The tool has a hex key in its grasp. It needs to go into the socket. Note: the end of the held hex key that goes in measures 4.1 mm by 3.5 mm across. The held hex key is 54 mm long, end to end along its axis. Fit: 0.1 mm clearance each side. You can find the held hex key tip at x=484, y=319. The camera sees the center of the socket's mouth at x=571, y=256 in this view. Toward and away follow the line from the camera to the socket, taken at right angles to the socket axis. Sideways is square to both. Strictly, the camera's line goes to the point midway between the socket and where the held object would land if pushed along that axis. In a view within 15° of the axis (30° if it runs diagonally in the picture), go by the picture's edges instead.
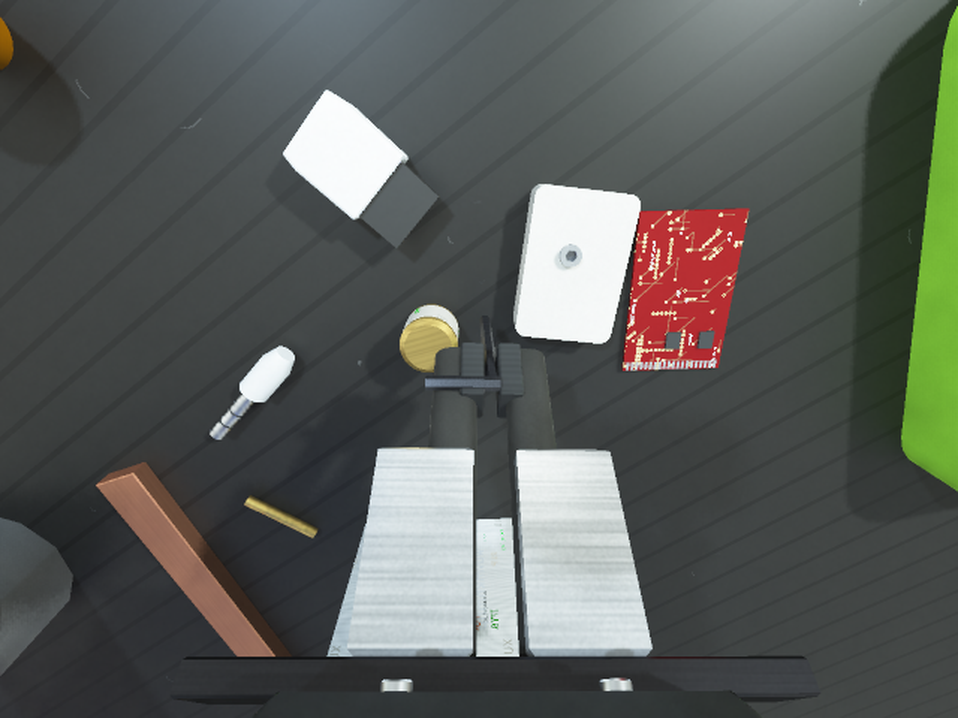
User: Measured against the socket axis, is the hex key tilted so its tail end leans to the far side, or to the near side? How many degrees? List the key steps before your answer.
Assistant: Leading end at x=484, y=319
50 mm back along its center line: x=492, y=380
If it were straight, that would be at x=490, y=374
The difference has a component of 5.8 px to the far side
At about 3.34 px/mm, that's 5.8 / 3.34 = 1.7 mm
Its tail end leans asin(1.7 / 50) = 2° that way, so its leading end points to the near side
Answer: far side, 2°
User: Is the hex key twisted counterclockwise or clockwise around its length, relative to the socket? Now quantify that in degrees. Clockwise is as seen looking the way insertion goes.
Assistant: Hard to tell from this view: probably between 18° clockwise and 14° counterclockwise. A closer look or another angle would help.
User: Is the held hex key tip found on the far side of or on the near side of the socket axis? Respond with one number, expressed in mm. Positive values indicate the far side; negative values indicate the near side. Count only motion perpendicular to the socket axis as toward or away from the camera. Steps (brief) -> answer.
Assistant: Leading end at x=484, y=319, socket at x=571, y=256
Gap along the axis ≈ 4.1 mm
Pushed straight in, it lands at x=484, y=316
Its miss has a component of 12.9 px to the far side
Scale that way ≈ 2.58 px/mm
Offset = 12.9 / 2.58 = 5.0 mm
Answer: 5.0
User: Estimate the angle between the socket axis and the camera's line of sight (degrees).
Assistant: 16°
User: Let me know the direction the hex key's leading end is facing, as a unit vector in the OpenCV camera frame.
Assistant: [-0.03, -0.42, 0.91]
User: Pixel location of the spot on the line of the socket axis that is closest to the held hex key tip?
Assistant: x=573, y=258
